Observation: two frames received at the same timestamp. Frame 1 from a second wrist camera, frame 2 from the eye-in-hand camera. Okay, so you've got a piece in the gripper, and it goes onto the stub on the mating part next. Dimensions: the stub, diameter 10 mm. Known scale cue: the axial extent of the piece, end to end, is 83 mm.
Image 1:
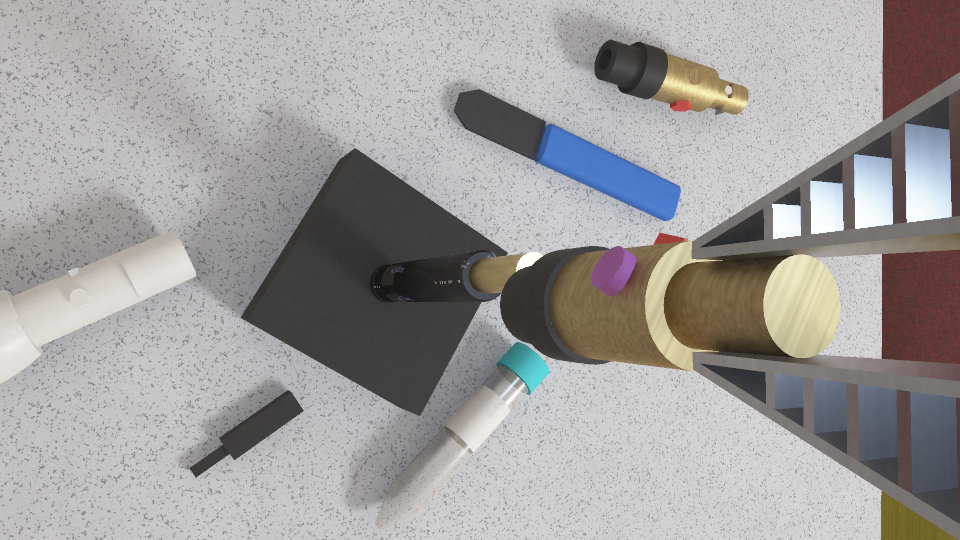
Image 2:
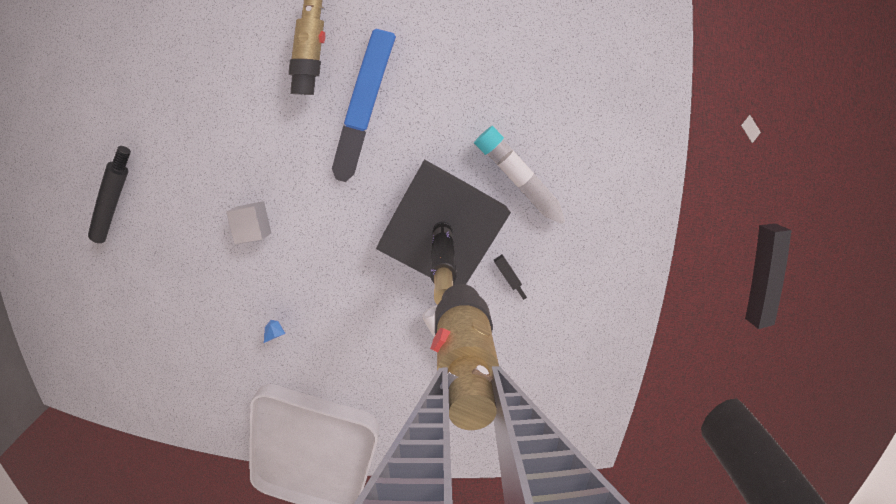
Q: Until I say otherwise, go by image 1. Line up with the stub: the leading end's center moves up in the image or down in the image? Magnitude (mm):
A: 8 mm up
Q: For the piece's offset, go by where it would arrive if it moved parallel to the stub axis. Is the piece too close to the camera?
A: Yes.
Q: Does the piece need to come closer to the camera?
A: No.
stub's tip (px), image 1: (533, 272)
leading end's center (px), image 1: (534, 304)
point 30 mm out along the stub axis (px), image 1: (599, 266)
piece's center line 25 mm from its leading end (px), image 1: (589, 305)
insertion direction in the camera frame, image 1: [-0.40, 0.04, 0.91]
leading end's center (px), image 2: (460, 301)
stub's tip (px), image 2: (443, 298)
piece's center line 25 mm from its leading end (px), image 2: (463, 326)
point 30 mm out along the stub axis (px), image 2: (444, 327)
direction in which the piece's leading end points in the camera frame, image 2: [-0.02, -0.32, 0.95]
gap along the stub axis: 2 mm
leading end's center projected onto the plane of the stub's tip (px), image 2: (460, 299)
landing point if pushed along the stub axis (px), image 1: (530, 304)
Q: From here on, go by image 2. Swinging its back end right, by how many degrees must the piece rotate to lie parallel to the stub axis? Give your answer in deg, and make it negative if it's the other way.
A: 0
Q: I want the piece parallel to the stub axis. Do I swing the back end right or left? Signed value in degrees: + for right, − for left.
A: 0
